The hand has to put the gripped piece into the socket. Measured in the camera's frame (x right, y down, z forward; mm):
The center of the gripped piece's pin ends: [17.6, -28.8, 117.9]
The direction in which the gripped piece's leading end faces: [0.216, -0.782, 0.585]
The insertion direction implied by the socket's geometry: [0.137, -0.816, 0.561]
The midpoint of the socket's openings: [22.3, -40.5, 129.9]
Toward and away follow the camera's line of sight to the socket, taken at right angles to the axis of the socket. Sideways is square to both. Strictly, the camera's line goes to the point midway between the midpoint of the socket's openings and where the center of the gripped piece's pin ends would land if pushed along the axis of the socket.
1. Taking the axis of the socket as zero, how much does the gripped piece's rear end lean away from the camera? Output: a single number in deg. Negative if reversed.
-3
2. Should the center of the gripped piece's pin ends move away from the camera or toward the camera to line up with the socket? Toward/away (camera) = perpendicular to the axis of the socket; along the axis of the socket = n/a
Away
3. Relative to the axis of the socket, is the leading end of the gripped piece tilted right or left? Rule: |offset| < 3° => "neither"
Right
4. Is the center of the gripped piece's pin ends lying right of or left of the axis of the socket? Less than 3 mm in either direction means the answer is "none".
none
